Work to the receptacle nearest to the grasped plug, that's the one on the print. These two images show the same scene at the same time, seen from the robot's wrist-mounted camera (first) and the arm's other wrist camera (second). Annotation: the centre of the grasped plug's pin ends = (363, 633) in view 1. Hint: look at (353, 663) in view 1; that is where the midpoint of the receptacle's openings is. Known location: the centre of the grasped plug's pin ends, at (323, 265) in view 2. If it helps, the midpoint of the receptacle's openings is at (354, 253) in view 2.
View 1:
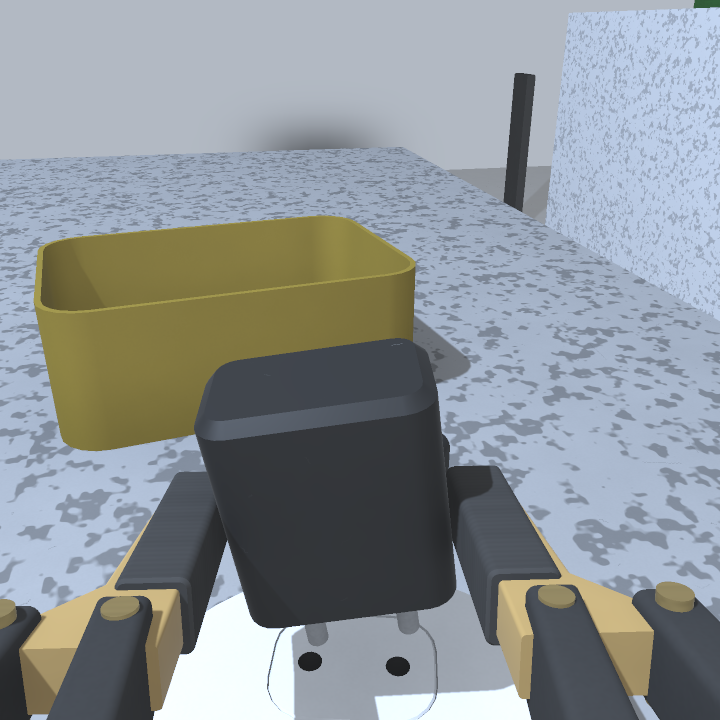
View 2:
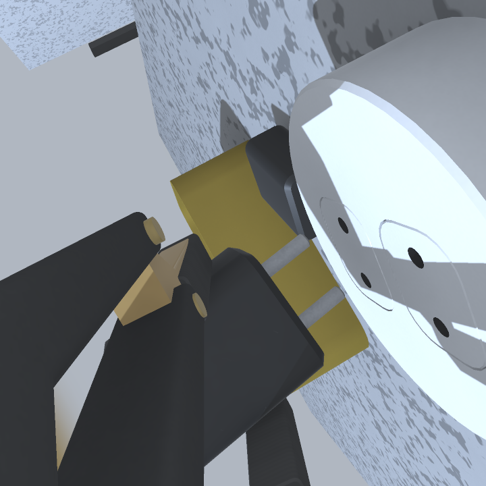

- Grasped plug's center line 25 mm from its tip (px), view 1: (346, 544)
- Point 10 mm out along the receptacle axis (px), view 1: (353, 629)
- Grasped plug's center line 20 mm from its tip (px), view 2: (269, 309)
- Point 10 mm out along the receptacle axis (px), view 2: (325, 270)
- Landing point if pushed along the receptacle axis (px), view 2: (354, 248)
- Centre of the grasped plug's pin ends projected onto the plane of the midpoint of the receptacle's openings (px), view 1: (363, 669)
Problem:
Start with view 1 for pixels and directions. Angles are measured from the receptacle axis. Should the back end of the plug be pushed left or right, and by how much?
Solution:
Right, 8°
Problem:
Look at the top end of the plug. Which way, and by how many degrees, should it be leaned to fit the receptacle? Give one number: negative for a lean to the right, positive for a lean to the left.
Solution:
-8°
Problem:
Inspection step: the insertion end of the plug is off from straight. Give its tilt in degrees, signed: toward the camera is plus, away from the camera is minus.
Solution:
-4°
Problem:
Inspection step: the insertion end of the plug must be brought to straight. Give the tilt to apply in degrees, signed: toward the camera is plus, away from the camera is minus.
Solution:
4°
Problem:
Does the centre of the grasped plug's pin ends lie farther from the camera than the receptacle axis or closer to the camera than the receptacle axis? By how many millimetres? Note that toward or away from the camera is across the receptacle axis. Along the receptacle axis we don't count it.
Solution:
1 mm closer
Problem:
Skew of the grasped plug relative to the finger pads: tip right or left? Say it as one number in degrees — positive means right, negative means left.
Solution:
8
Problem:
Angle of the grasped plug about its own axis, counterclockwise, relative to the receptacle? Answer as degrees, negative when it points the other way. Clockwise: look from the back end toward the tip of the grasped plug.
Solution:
6
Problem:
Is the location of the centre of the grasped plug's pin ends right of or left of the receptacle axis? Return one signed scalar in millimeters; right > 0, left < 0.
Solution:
2
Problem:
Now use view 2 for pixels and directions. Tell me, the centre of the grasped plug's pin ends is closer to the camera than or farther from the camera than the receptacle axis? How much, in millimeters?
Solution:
2 mm closer
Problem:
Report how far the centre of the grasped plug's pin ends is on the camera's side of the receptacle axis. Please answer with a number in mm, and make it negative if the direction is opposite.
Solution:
2
